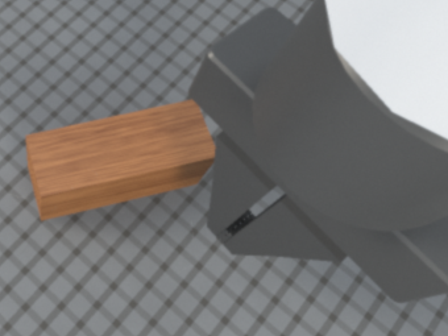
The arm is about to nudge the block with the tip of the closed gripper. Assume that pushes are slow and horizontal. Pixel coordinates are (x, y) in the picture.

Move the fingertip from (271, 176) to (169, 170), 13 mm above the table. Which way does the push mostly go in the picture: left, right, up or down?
left

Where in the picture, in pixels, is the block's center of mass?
(116, 161)

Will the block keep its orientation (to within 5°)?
Yes.
